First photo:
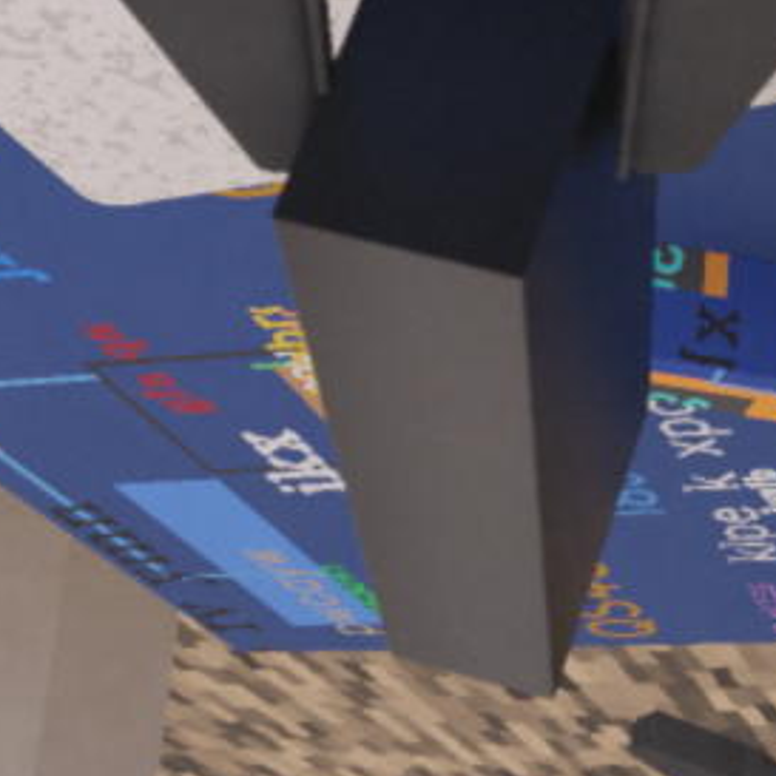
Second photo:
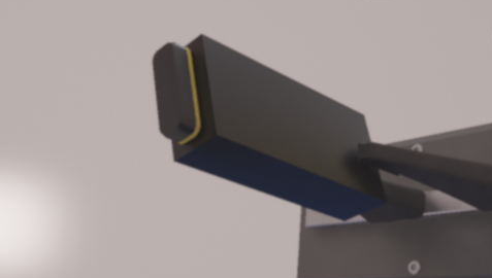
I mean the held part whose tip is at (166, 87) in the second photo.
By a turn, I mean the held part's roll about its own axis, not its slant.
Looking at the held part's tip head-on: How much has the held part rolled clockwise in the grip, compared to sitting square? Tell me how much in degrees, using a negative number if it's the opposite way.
-17.8

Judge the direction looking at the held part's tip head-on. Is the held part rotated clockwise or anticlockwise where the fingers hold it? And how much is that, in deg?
Anticlockwise, 17.8°

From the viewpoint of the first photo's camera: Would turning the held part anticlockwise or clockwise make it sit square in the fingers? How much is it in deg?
Anticlockwise, 17.8°

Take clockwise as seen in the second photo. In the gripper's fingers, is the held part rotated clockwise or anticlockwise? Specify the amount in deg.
Anticlockwise, 17.8°
